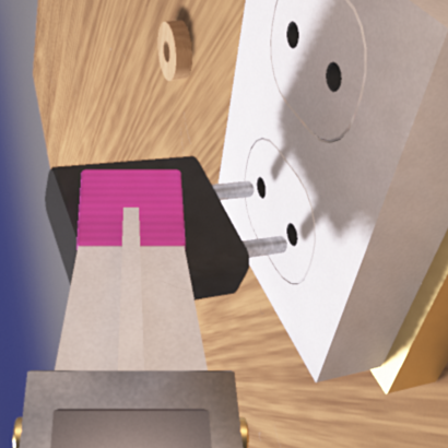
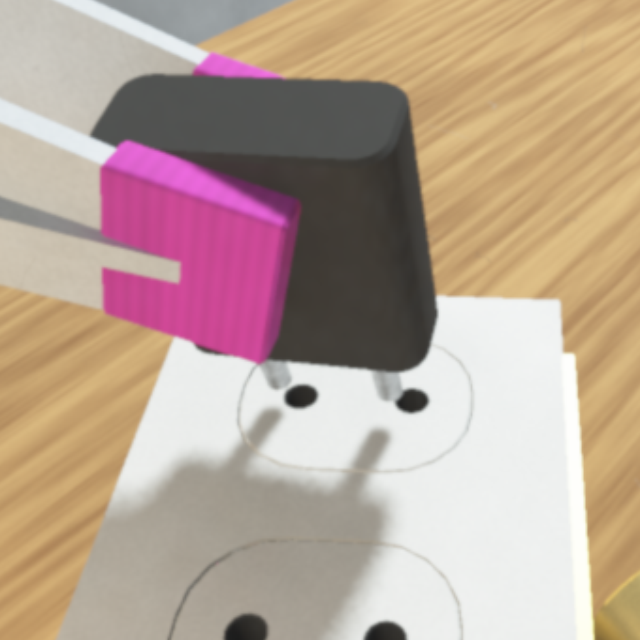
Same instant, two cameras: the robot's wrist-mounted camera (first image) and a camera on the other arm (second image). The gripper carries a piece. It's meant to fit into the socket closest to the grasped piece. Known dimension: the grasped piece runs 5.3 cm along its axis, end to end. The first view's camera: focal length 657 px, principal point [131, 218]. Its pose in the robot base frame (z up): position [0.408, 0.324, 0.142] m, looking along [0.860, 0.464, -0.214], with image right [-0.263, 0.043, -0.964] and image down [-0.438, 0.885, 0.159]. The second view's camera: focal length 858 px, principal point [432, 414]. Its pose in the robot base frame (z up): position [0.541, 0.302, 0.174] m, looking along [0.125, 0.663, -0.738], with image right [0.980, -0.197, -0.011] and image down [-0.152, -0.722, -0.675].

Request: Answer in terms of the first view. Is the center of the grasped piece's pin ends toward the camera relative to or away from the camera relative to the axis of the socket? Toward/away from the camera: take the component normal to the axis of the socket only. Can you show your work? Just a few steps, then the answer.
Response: The first view: tip at [266, 215], socket at [276, 210]
The second view: tip at [334, 387], socket at [356, 398]
Let g be the gap along the axis, d the offset away from the first view's camera, and s the offset downward in the first view
s ≈ 0.9 mm
In the first view it looks 2.6 mm out along the axis: 0.91 g + 0.42 d = 2.6
In the second view it looks -3.3 mm across the axis (right is positive): 0.84 d - 0.55 s = -3.3
Solving: g = 4.4 mm, d = -3.3 mm
Answer: Toward

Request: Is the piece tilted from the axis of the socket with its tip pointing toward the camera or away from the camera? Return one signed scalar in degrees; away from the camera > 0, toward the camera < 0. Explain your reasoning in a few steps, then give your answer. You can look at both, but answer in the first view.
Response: If it were straight, the piece would be seen about 66° from end-on
It's seen about 57° from end-on
Its tail end leans 66 - 57 = 9° toward the camera, so its tip points away from the camera
Answer: 9

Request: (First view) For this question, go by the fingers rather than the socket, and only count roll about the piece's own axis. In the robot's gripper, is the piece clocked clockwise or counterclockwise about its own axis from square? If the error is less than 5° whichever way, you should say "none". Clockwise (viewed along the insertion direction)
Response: none

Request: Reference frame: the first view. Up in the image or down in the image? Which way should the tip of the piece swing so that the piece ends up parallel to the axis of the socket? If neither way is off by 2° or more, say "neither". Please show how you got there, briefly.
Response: Tip at [266, 215]
50 mm back along its center line: [78, 238]
If it were straight, that would be at [73, 248]
The difference has a component of 9.4 px up in the image
At about 4.31 px/mm, that's 9.4 / 4.31 = 2.2 mm
Its tail end leans asin(2.2 / 50) = 3° that way, so its tip points down in the image
Answer: Up

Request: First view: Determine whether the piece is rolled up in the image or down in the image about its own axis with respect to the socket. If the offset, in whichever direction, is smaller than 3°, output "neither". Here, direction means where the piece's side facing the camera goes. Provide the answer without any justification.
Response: Down
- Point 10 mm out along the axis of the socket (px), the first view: [240, 216]
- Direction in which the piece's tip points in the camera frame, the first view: [0.93, -0.10, 0.36]
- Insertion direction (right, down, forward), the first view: [0.96, -0.16, 0.21]
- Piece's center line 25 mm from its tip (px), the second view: [300, 282]
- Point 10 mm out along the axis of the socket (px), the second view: [351, 355]
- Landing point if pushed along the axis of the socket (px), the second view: [336, 405]
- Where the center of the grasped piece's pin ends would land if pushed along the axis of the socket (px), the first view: [282, 212]

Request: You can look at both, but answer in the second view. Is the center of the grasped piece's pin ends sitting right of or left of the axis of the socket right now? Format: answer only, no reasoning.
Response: Left

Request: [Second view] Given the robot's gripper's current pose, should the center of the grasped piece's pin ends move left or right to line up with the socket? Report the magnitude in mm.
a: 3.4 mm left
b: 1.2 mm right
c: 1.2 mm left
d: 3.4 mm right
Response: d

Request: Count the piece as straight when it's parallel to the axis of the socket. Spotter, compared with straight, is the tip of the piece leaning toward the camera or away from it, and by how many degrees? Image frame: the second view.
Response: Away from the camera, 7°
